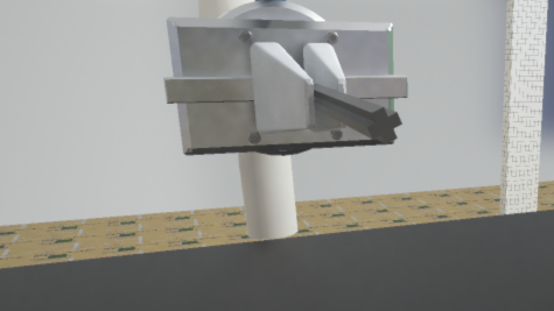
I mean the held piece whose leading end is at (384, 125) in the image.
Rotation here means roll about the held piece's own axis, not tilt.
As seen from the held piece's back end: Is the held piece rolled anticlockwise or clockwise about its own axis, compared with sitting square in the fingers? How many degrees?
clockwise, 23°

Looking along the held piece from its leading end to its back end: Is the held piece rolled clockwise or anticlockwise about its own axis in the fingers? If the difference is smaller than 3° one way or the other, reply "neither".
anticlockwise

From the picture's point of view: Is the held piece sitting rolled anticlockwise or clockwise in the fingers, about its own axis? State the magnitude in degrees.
anticlockwise, 23°

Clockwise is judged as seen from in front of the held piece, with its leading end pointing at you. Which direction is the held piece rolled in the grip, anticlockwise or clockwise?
anticlockwise
